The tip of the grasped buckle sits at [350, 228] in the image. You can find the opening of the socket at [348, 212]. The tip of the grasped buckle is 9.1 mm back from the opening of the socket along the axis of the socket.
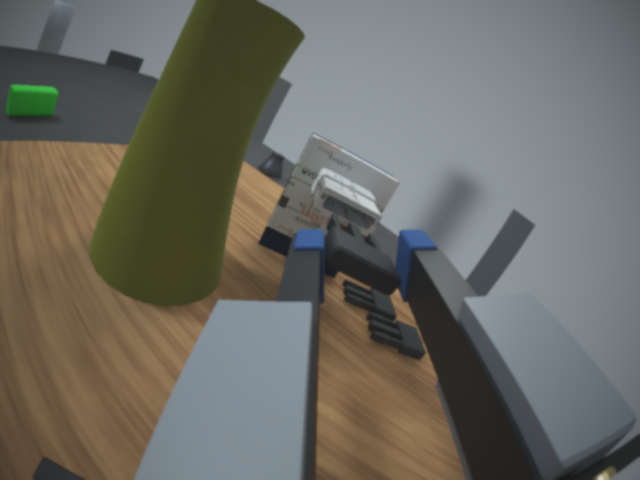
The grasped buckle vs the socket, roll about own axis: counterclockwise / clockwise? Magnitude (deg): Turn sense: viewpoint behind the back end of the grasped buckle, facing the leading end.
3 degrees clockwise
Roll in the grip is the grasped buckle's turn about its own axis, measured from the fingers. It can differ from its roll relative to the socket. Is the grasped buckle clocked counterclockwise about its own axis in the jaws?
No
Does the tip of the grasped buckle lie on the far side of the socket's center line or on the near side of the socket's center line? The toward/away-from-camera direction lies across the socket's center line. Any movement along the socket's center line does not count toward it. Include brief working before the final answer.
Leading end at [350, 228], socket at [348, 212]
Gap along the axis ≈ 9.1 mm
Pushed straight in, it lands at [348, 222]
Its miss has a component of 9.6 px to the far side
Scale that way ≈ 1.83 px/mm
Offset = 9.6 / 1.83 = 5.2 mm
Final answer: Far side
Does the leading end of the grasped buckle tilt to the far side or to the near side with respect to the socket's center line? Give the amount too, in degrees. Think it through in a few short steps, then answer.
If it were straight, the grasped buckle would be seen about 22° from end-on
It's seen about 23° from end-on
Its back end leans 23 - 22 = 1° to the far side, so its leading end points to the near side
Final answer: 1 degree to the near side
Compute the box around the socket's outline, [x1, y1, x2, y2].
[321, 194, 375, 230]
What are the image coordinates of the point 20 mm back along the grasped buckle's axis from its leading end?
[356, 246]
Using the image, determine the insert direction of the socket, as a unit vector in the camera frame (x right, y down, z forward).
[-0.02, -0.40, 0.92]
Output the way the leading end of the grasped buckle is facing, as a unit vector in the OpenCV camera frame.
[-0.04, -0.41, 0.91]
